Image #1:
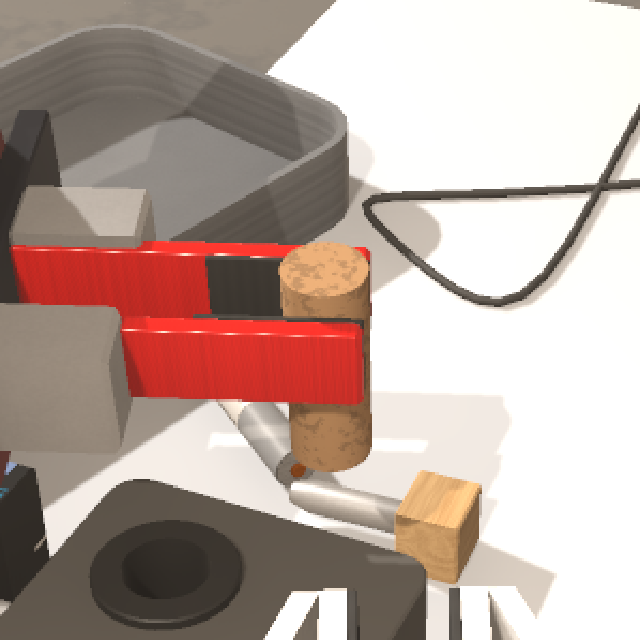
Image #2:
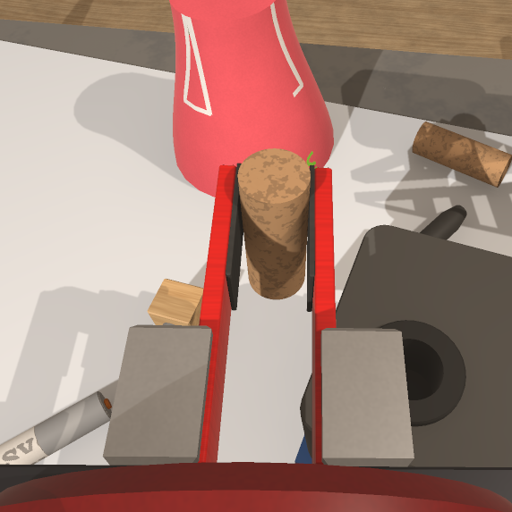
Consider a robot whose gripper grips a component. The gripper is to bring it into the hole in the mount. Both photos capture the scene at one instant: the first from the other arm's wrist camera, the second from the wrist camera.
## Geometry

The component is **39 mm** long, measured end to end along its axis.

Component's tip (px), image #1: (331, 444)
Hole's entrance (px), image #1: (165, 568)
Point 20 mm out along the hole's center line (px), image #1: (155, 475)
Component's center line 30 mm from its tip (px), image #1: (326, 313)
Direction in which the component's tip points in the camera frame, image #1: [0.01, 0.70, 0.72]
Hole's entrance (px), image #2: (410, 368)
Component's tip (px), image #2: (276, 274)
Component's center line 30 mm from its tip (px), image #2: (275, 203)
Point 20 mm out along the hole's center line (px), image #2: (420, 331)
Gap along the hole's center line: 2.2 mm
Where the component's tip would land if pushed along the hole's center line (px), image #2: (277, 279)
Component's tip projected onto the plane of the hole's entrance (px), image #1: (332, 453)
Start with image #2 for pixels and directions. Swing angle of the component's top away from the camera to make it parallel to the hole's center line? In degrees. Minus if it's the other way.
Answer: 0
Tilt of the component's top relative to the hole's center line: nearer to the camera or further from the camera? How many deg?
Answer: 0°
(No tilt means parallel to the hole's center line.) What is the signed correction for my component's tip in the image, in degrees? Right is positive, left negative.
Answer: 5°
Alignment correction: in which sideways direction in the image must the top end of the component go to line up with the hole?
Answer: Left
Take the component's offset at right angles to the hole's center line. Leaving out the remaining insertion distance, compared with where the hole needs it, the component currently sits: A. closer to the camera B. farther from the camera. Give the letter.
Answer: B
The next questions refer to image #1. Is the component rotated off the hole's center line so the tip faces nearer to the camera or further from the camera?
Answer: Further
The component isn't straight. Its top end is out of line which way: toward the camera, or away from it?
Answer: toward
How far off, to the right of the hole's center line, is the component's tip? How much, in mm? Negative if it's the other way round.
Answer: 30.0
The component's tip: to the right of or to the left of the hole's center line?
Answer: Right
